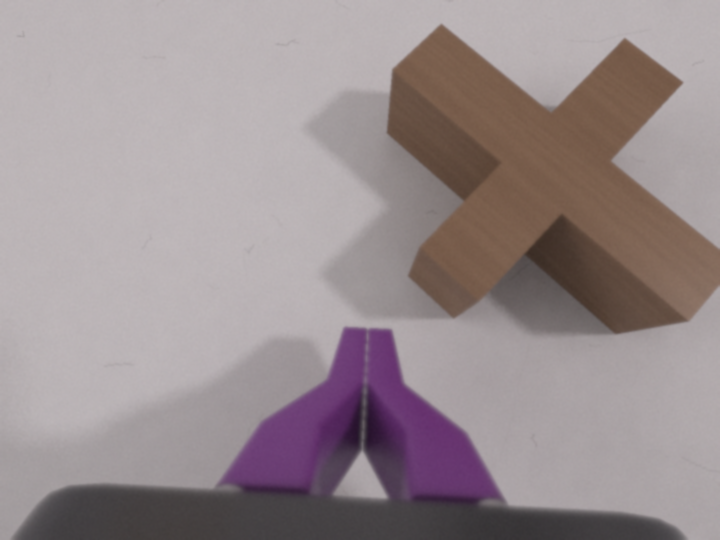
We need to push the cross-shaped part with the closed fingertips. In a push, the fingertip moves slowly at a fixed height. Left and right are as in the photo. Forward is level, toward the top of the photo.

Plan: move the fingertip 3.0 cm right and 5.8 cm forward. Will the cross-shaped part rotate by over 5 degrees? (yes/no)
yes

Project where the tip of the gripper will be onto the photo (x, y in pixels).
(477, 142)

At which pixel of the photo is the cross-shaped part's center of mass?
(533, 187)

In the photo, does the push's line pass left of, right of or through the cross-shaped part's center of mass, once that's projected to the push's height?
Left of it

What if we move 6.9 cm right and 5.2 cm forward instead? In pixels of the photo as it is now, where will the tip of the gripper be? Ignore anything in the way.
(627, 162)
